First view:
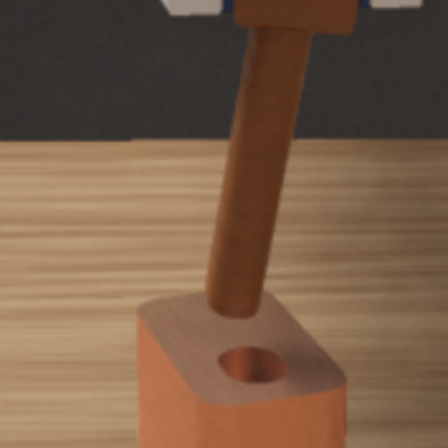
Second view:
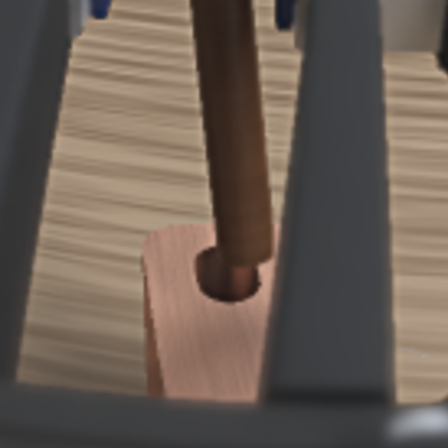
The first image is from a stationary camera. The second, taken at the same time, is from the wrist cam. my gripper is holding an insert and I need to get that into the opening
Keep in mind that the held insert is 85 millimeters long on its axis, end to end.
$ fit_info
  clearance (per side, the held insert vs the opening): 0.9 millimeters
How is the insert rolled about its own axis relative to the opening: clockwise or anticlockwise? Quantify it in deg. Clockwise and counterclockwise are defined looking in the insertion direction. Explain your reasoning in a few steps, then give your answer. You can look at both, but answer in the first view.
Across its leading end, its midline runs from (205, 294) to (257, 298)
Matched to the opening, that would run from (206, 297) to (256, 294)
So it's rolled about 12° clockwise
Final answer: clockwise, 12°

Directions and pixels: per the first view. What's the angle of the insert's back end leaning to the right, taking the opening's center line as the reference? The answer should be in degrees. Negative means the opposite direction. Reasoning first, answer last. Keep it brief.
Leading end at (231, 296)
50 mm back along its center line: (276, 51)
If it were straight, that would be at (229, 27)
The difference has a component of 46.3 px to the right
At about 5.85 px/mm, that's 46.3 / 5.85 = 7.9 mm
Its back end leans asin(7.9 / 50) = 9° that way, so its leading end points to the left
Final answer: 9

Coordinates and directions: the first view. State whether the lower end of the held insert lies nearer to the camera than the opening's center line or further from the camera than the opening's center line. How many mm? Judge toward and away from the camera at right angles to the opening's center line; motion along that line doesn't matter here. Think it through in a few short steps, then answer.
The first view: leading end at (231, 296), opening at (252, 365)
The second view: leading end at (246, 247), opening at (227, 273)
Let g be the gap along the axis, d the offset away from the first view's camera, and s the offset to the right in the first view
s ≈ -3.7 mm
In the first view it looks 12.1 mm out along the axis: 0.91 g + 0.42 d = 12.1
In the second view it looks 4.7 mm out along the axis: 0.7 g - 0.7 d + 0.1 s = 4.7
Solving: g = 11.4 mm, d = 4.1 mm
Final answer: further, 4.1 mm

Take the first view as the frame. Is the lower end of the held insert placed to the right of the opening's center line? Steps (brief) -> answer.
Leading end at (231, 296), opening at (252, 365)
Gap along the axis ≈ 11.4 mm
Pushed straight in, it lands at (232, 355)
Its miss has a component of 20.8 px to the left
Scale that way ≈ 5.56 px/mm
Offset = 20.8 / 5.56 = 3.7 mm
Final answer: no

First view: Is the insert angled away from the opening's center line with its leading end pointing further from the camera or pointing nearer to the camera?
further

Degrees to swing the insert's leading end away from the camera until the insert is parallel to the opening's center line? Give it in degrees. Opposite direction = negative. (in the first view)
-12
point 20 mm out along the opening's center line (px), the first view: (252, 260)
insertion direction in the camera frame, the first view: [0.01, 0.97, 0.22]
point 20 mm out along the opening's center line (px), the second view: (230, 192)
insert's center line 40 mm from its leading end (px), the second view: (224, 31)
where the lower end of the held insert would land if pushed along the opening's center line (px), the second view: (244, 291)

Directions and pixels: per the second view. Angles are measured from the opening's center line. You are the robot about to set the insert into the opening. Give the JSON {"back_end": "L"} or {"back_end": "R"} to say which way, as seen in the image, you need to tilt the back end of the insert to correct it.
{"back_end": "R"}

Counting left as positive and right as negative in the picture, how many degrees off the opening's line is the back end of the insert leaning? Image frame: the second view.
8°
